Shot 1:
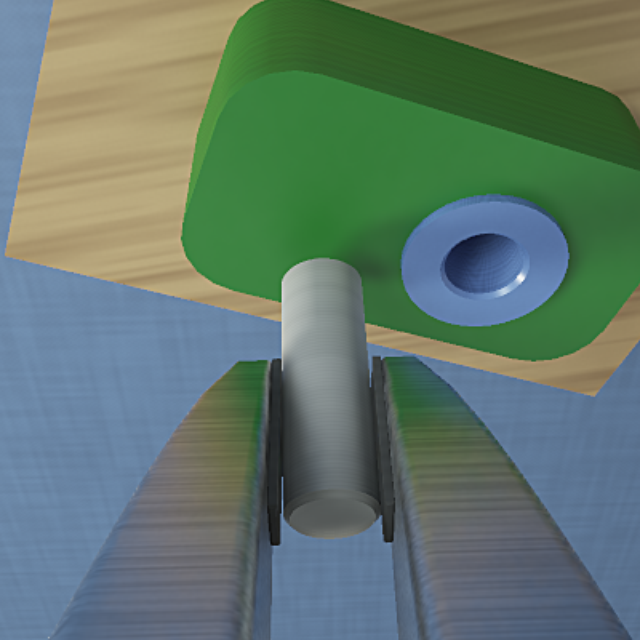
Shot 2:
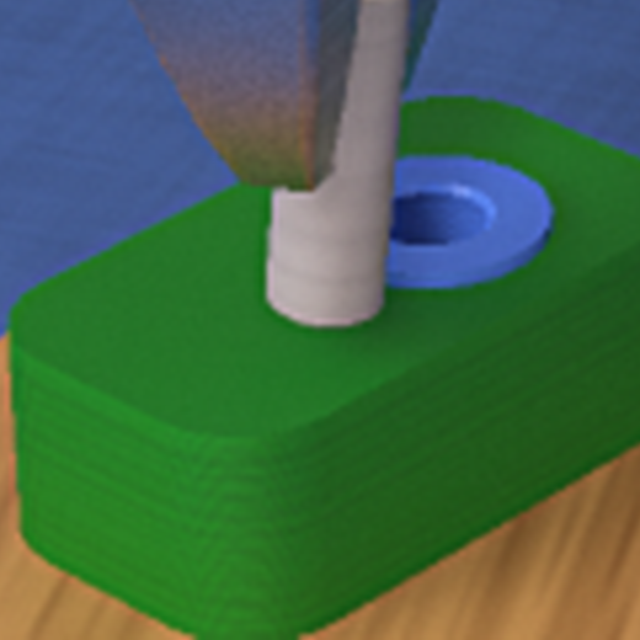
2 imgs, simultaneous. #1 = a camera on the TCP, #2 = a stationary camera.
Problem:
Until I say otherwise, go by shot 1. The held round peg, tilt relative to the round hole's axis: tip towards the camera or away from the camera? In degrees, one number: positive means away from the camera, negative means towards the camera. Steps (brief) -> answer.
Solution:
Tip at (321, 281)
30 mm back along its center line: (329, 441)
If it were straight, that would be at (325, 426)
The difference has a component of 16.6 px away from the camera
At about 4.56 px/mm, that's 16.6 / 4.56 = 3.6 mm
Its back end leans asin(3.6 / 30) = 7° that way, so its tip points towards the camera
So: -7
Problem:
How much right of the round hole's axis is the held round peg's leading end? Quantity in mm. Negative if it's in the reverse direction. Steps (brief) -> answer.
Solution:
Tip at (321, 281), round hole at (484, 267)
Gap along the axis ≈ 3.2 mm
Pushed straight in, it lands at (321, 268)
Its miss has a component of 162.5 px left
Scale that way ≈ 5.94 px/mm
Offset = 162.5 / 5.94 = 27.4 mm
So: -27.4
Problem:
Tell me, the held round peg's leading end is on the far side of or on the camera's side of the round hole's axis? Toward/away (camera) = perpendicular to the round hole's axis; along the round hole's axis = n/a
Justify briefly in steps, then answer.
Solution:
Shot 1: tip at (321, 281), round hole at (484, 267)
Shot 2: tip at (324, 300), round hole at (430, 213)
Let g be the gap along the axis, d the offset away from shot 1's camera, and s the offset to the right in shot 1
s ≈ -27.4 mm
In shot 1 it looks -3.6 mm out along the axis: 0.68 g + 0.73 d + 0.09 s = -3.6
In shot 2 it looks -9.1 mm out along the axis: 0.88 g - 0.14 d + 0.46 s = -9.1
Solving: g = 3.3 mm, d = -4.6 mm
So: Camera's side
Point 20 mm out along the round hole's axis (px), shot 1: (505, 354)
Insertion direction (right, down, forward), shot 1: [-0.02, -0.61, 0.79]
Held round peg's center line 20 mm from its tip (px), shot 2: (337, 143)
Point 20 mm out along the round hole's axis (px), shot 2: (423, 58)
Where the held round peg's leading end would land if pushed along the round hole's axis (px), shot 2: (325, 325)
